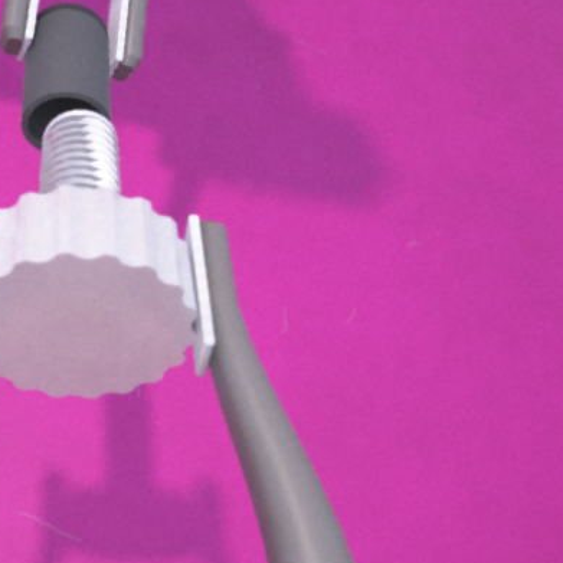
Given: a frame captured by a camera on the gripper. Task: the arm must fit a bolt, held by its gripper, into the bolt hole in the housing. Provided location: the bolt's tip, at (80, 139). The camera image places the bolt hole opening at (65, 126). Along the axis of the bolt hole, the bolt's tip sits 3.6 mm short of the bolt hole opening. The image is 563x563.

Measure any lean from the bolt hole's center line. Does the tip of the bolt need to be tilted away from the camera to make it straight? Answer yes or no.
no
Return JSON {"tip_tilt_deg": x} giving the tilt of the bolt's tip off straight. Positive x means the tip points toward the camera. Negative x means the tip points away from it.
{"tip_tilt_deg": -8}
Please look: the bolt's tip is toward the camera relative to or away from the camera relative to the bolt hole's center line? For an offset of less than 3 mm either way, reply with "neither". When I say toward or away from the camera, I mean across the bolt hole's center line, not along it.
neither
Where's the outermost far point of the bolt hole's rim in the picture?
(65, 152)
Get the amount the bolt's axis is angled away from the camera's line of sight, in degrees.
38°
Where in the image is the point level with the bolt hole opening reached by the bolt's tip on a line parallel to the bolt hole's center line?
(80, 126)
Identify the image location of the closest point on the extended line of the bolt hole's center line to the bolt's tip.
(65, 138)
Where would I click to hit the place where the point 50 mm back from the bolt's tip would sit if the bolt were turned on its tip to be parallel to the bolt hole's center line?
(79, 350)
